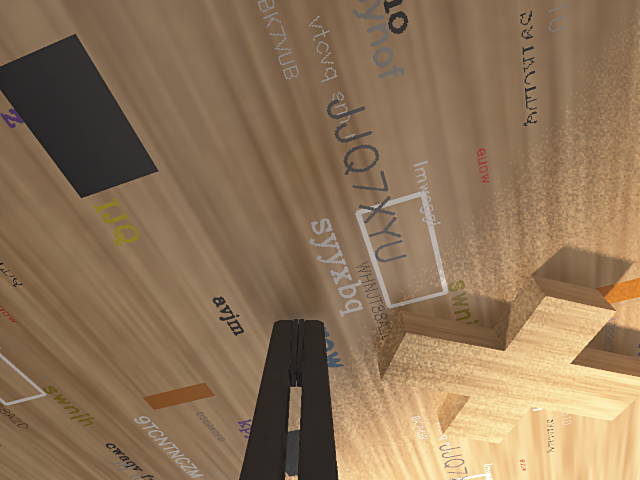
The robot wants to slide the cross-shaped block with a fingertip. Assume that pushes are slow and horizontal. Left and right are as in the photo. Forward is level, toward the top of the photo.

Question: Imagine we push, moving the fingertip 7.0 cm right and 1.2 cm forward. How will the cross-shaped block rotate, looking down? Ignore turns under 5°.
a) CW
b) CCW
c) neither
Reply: a

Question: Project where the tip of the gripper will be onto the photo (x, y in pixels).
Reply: (498, 300)

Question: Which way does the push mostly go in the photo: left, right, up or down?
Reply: right

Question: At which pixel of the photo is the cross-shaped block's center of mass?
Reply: (512, 368)
